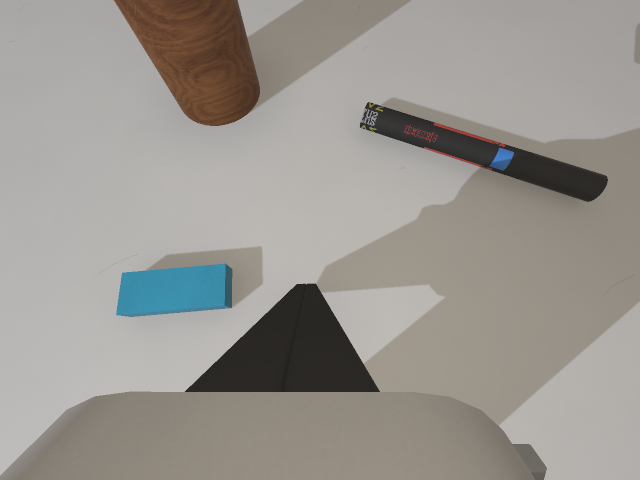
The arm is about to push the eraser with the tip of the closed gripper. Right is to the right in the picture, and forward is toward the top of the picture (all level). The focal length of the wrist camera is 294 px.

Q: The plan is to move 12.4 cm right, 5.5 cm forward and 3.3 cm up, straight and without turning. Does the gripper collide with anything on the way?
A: No
